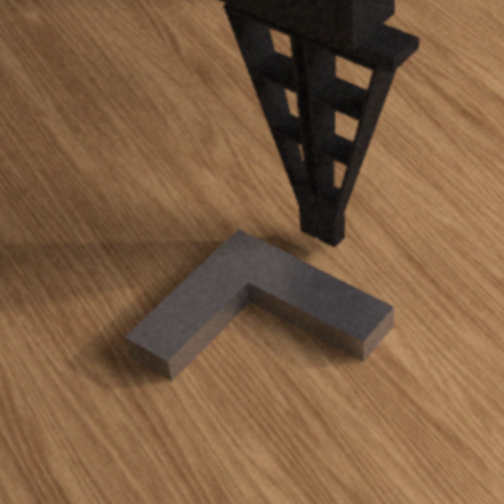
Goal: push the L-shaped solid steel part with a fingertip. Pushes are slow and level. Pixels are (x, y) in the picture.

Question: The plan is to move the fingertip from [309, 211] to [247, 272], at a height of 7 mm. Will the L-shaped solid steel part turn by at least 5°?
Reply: Yes
